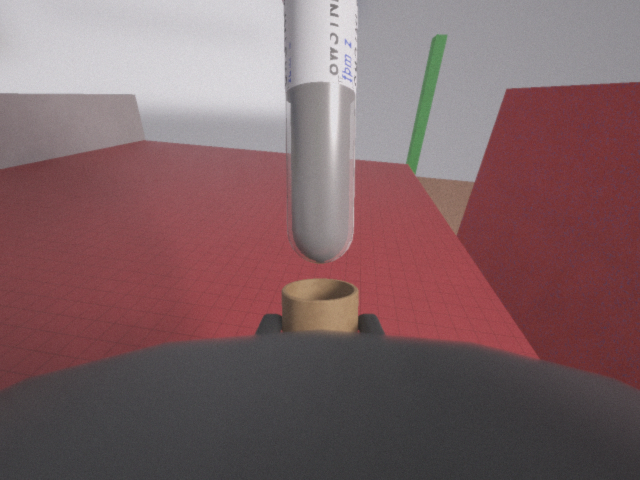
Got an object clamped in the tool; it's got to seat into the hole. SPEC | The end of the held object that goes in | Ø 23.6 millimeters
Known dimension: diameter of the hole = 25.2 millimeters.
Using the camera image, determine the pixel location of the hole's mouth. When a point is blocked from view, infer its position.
[320, 288]
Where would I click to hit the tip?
[320, 262]
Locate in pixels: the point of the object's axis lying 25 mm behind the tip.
[320, 192]
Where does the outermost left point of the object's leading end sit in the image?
[313, 262]
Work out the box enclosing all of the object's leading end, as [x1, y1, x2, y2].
[313, 261, 326, 263]
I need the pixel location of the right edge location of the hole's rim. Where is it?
[354, 288]
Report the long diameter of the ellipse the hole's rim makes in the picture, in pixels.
69
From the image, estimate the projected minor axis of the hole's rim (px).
21
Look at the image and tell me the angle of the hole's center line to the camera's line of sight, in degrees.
73
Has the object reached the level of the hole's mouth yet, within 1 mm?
no
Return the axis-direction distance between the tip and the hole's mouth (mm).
10
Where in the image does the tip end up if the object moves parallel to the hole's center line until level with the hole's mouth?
[320, 288]
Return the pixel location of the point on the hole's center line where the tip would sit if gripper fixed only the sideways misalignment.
[320, 262]
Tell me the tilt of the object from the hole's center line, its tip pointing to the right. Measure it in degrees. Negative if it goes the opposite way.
0
